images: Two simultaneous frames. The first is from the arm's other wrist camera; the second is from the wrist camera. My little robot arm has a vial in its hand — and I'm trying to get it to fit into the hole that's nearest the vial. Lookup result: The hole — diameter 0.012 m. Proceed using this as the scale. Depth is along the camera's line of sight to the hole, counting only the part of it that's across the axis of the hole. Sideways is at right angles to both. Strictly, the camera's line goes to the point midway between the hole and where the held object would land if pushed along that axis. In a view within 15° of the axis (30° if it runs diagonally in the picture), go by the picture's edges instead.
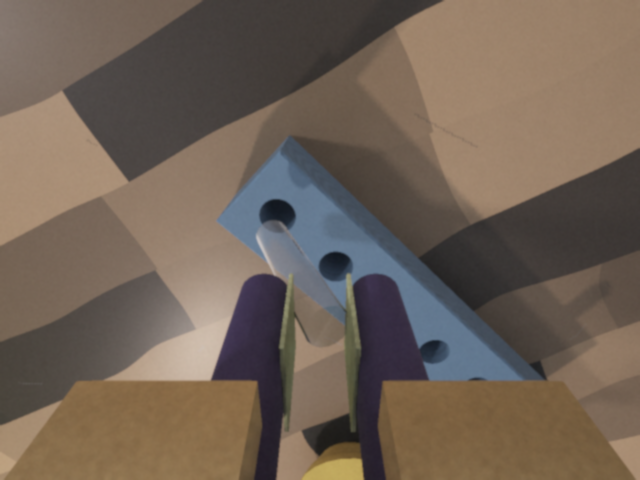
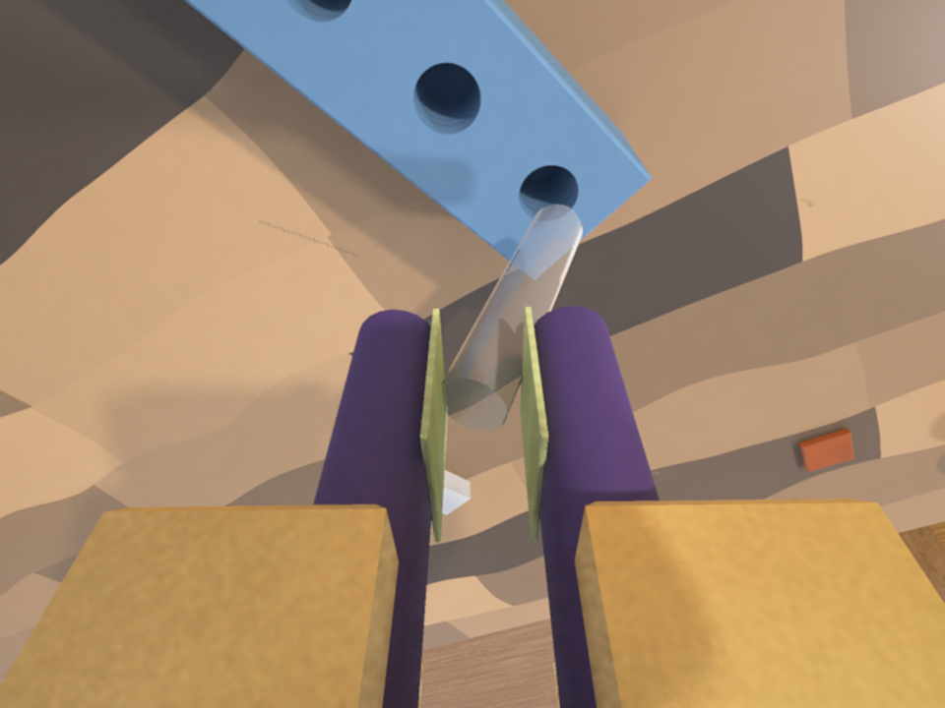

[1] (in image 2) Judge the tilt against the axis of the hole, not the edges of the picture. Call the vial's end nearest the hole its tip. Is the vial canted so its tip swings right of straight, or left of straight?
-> Right
